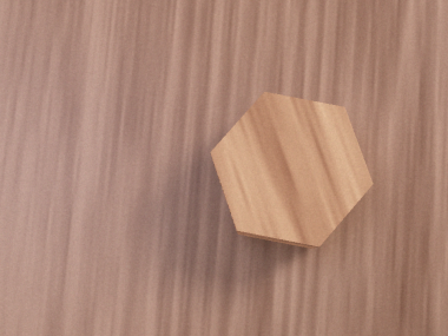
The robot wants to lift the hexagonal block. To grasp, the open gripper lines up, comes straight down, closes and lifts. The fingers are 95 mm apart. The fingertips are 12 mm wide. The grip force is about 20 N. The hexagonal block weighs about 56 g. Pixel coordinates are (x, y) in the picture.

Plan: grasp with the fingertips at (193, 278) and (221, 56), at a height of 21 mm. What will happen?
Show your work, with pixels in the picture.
Way in: clear.
The fingers overlap it by 12 mm from their tips.
They meet a corner or a slope.
That's too steep for friction to hold.
Answer: It slips out as the fingers close.
